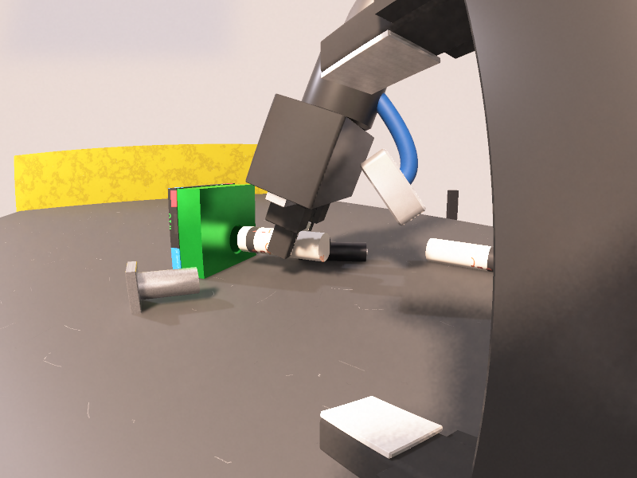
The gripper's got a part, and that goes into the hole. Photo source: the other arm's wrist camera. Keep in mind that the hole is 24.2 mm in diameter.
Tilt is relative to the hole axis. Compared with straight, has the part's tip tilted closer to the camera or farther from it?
Farther from the camera.
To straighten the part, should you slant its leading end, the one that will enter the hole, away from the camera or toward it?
toward
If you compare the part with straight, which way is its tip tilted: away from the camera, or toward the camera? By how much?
Away from the camera, 7 degrees
